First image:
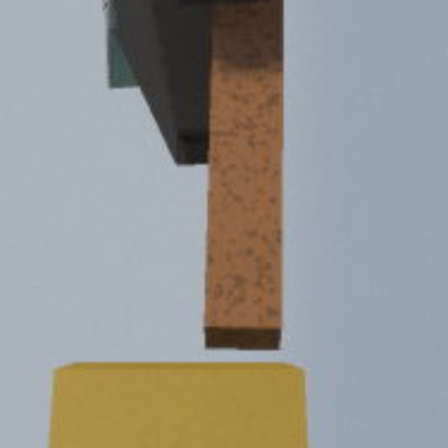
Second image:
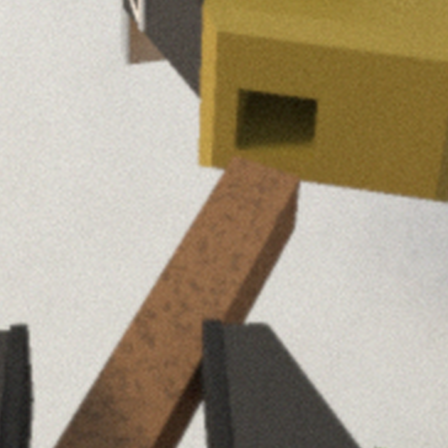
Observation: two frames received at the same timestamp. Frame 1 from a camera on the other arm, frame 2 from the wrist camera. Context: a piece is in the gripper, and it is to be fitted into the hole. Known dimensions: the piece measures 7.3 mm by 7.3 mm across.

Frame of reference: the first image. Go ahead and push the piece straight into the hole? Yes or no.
No. Tilt the piece's rear end 13° away from the viewer, pivoting on its tip. Move the piece 4 mm to the left. Then push it straight in.
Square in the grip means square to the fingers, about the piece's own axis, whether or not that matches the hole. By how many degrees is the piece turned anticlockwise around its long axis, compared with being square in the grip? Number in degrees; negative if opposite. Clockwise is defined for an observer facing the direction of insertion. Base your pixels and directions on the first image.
-2
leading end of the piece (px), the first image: [242, 338]
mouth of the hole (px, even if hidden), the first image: [201, 396]
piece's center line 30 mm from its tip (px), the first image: [247, 61]
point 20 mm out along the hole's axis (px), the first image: [201, 220]
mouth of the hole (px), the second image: [275, 124]
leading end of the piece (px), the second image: [264, 192]
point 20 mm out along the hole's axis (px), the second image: [245, 261]
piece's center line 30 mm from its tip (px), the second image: [137, 412]
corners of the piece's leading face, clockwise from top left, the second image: [233, 155], [300, 177], [295, 228], [230, 205]
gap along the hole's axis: 6 mm
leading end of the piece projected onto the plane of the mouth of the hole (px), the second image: [273, 153]
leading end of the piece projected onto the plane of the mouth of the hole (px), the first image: [243, 396]
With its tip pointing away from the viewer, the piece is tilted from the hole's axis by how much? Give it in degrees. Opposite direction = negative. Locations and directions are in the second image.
-3
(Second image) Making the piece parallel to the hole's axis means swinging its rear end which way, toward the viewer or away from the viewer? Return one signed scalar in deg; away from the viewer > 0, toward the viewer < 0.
-3
